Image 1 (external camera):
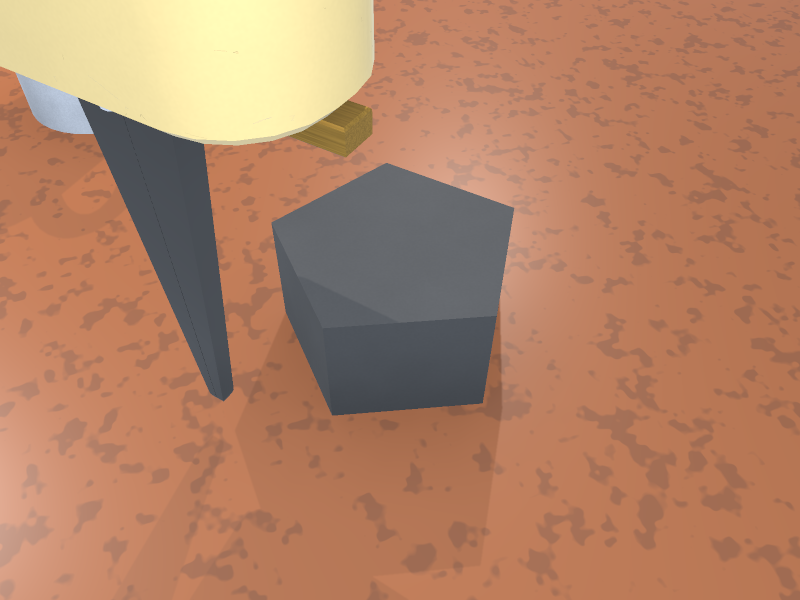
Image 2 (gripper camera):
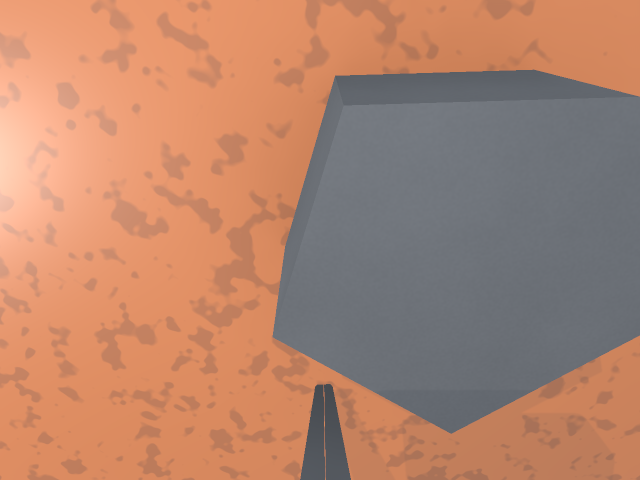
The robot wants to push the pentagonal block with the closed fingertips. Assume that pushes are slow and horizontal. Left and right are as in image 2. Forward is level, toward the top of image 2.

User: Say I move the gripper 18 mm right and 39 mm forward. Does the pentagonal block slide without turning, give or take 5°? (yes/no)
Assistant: yes

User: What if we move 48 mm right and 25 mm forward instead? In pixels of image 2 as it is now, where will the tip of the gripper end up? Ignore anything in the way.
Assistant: (486, 323)
